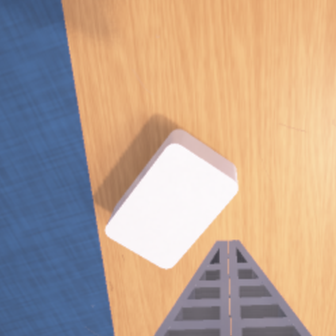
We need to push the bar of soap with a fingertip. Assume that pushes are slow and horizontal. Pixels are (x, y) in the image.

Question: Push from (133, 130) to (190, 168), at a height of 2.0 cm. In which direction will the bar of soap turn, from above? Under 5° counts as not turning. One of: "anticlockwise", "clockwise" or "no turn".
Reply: clockwise

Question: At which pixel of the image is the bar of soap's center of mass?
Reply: (172, 199)

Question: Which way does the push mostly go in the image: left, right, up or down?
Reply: right
